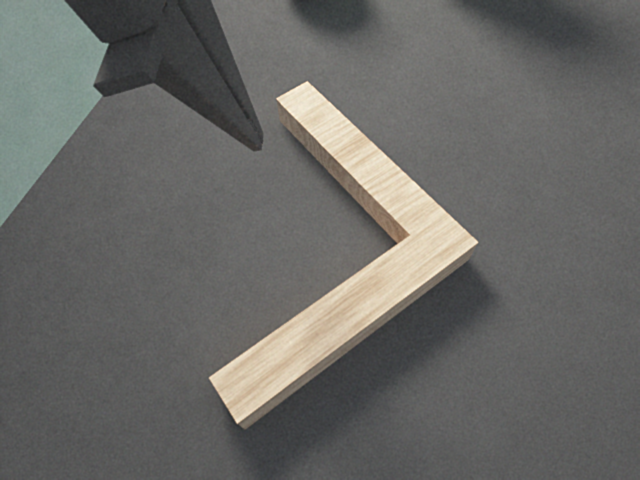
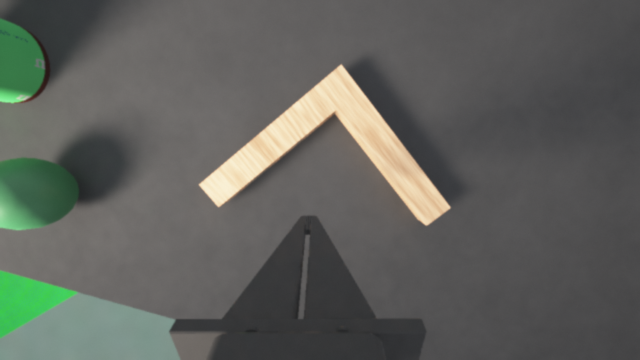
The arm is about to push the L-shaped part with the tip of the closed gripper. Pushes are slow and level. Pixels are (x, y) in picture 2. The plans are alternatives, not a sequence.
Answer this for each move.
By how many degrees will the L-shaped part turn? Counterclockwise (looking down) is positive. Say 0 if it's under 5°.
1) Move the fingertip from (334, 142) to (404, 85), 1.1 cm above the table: 0
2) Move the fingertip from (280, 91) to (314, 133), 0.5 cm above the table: 0
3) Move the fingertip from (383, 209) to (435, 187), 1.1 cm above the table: 14
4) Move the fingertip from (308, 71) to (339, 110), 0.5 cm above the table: -17
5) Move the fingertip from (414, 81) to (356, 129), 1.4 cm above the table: 0
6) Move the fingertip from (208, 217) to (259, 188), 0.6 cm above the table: 0
